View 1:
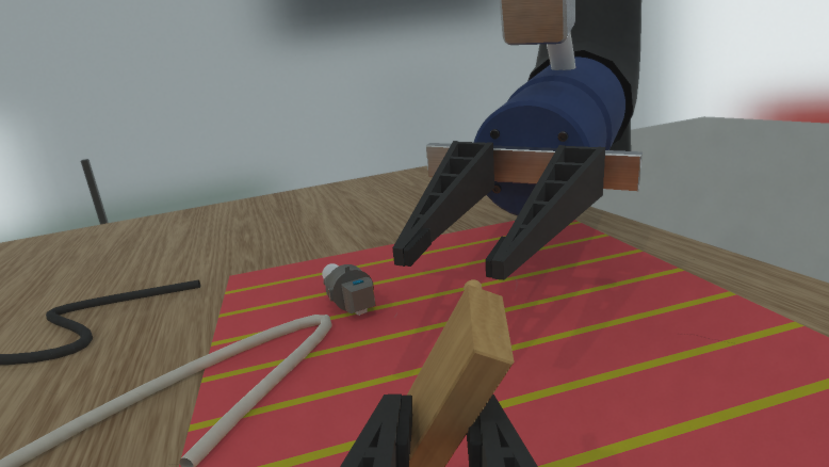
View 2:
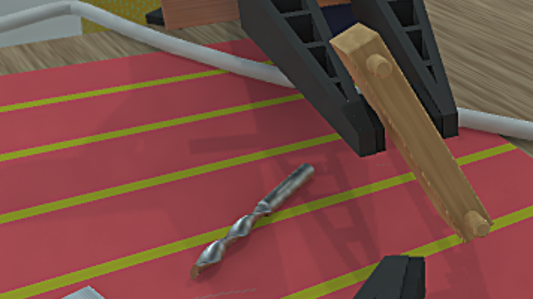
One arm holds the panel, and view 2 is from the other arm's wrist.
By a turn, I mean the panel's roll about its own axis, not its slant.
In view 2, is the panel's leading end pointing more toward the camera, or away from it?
toward
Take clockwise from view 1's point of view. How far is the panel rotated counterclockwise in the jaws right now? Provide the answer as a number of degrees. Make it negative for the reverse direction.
-23
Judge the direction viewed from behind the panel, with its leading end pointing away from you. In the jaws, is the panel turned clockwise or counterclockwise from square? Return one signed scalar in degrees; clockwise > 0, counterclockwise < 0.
23
